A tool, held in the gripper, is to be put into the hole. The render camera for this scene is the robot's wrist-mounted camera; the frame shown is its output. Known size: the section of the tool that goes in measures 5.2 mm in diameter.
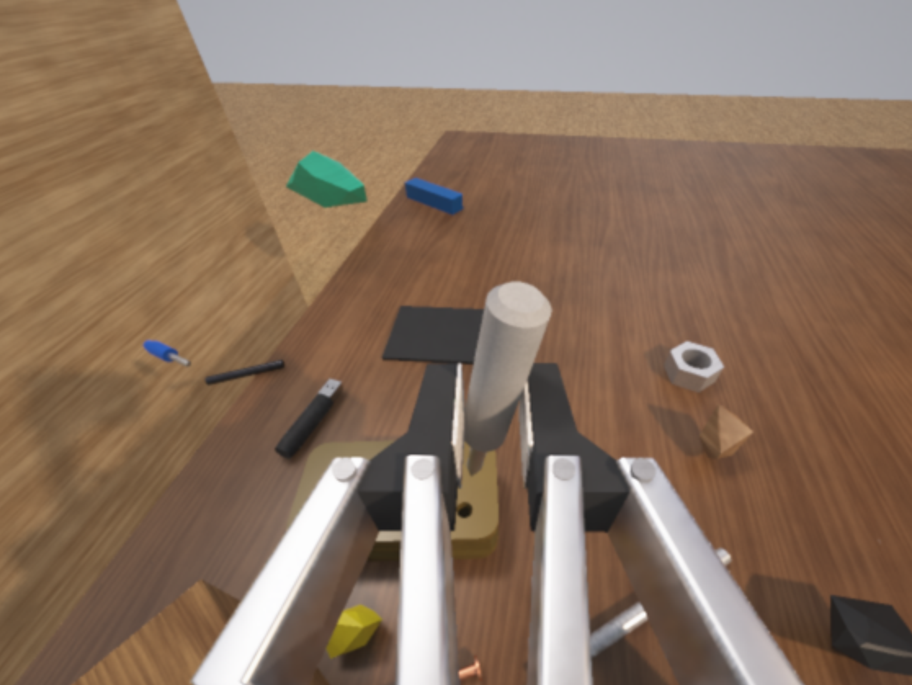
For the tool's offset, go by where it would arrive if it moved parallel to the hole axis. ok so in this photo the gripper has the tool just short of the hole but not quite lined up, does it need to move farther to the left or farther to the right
farther to the left
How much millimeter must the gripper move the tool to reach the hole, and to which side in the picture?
4 mm to the left
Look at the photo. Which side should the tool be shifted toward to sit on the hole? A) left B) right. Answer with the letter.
A
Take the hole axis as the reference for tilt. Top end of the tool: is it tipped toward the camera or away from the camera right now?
toward
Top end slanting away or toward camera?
toward
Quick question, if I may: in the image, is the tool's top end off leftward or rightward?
It is off 9.1° rightward.
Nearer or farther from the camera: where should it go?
farther
